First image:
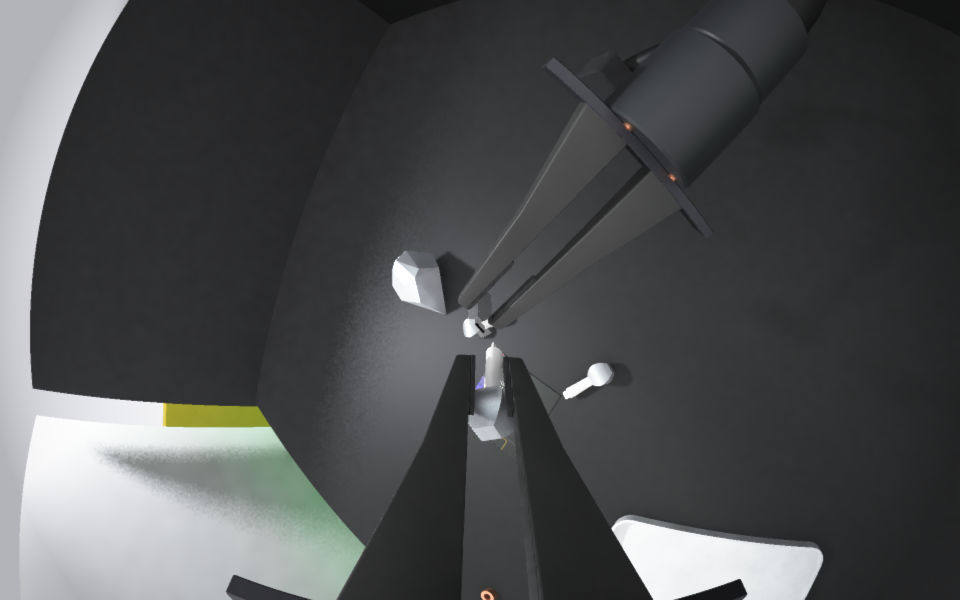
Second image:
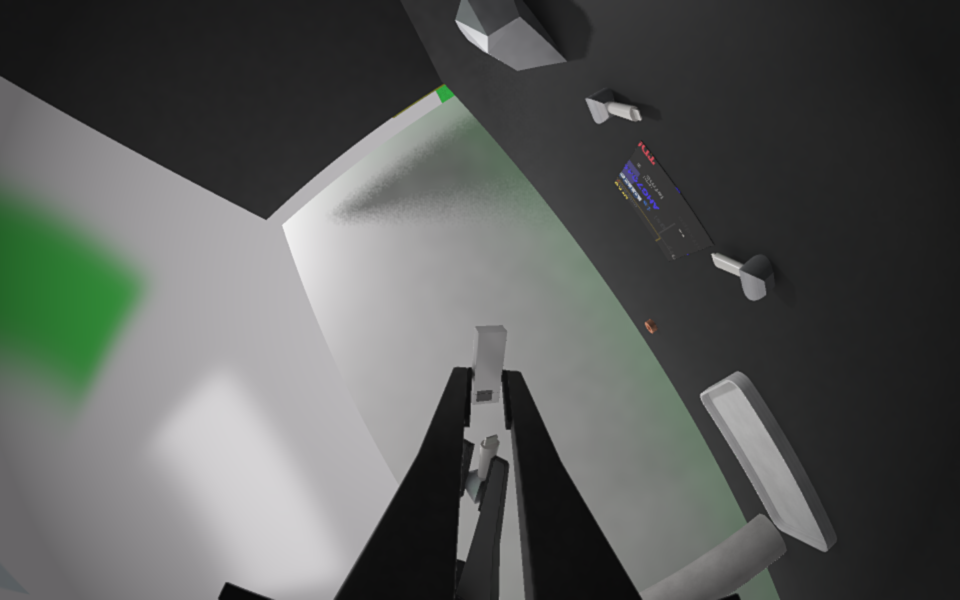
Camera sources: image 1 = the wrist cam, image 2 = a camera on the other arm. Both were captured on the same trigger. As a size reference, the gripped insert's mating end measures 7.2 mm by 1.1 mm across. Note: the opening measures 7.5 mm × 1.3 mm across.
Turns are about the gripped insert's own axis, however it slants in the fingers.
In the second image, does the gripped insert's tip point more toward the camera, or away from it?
toward
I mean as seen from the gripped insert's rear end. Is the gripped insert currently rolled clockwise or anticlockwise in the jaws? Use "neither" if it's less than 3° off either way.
anticlockwise
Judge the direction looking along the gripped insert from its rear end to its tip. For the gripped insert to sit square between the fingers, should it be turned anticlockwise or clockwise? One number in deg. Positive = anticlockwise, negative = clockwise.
-26
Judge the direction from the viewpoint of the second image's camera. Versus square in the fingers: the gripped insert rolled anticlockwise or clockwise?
clockwise
